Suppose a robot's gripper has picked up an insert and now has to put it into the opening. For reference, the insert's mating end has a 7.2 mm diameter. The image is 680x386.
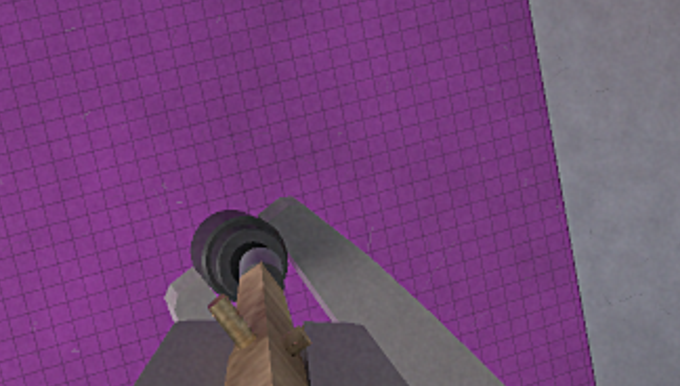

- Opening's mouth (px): [252, 264]
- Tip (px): [260, 268]
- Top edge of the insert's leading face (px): [260, 246]
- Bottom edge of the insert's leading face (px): [260, 289]
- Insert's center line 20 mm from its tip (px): [263, 307]
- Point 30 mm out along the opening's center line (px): [289, 289]
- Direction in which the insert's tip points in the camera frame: [0.02, -0.16, 0.99]
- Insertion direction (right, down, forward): [-0.15, 0.00, 0.99]
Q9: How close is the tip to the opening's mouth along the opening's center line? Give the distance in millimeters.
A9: Unclear from nearly end-on: probably 7 to 29 mm. A side view would settle it.
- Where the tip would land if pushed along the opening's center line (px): [244, 257]
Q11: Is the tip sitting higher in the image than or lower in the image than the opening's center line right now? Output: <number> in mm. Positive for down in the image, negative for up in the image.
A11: -1.3
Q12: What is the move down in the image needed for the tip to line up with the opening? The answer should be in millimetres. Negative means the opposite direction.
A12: +1.3
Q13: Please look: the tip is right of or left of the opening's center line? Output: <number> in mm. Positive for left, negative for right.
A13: +1.4
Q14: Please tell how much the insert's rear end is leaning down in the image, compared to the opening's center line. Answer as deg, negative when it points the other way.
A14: +9
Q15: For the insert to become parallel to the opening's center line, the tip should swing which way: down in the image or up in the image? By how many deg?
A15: 9° down
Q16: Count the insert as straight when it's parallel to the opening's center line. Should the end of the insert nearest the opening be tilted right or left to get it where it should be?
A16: left
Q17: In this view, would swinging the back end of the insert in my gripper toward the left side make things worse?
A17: Yes
